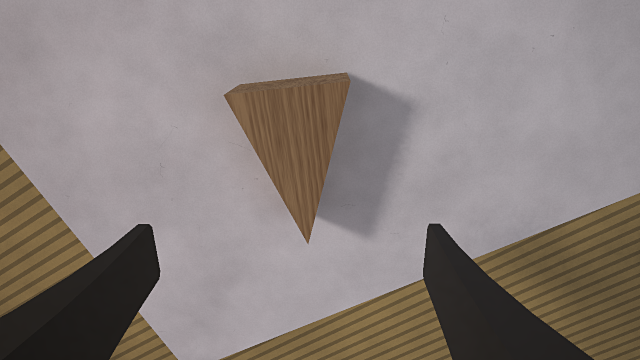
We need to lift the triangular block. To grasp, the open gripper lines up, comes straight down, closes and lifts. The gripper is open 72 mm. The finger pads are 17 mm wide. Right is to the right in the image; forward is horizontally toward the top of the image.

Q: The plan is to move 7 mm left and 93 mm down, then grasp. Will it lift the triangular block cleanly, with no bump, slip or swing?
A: No

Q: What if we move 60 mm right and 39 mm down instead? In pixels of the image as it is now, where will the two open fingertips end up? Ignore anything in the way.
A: (367, 192) and (569, 191)

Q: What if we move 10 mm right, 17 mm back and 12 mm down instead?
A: (212, 276) and (443, 277)

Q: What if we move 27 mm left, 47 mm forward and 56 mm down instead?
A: (123, 52) and (323, 51)

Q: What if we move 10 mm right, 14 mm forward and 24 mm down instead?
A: (210, 172) and (442, 171)

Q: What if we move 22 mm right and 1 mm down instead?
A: (237, 249) and (506, 249)

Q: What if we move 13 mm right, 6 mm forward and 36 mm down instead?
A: (232, 178) and (440, 178)

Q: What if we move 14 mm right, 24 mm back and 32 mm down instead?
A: (238, 259) and (435, 259)

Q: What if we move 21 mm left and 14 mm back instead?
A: (92, 292) and (346, 293)
